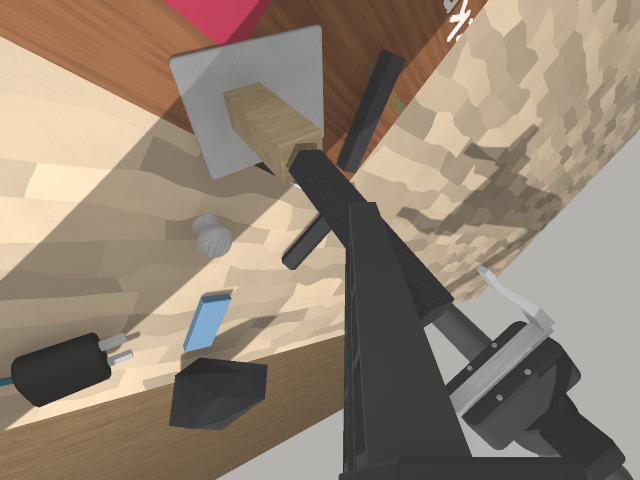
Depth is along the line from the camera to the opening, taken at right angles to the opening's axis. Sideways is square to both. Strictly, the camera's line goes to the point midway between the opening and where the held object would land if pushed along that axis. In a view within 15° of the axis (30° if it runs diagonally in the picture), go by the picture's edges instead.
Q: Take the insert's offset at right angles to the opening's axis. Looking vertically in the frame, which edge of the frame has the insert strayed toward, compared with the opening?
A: The bottom edge
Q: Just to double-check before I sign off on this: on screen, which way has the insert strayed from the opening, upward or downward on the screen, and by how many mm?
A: Downward, 0.8 mm
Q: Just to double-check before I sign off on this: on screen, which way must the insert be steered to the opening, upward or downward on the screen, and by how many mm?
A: Upward, 0.8 mm
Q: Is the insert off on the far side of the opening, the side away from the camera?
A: Yes
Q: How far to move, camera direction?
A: 1.2 mm toward the camera.
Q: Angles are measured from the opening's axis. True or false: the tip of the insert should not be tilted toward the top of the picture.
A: True
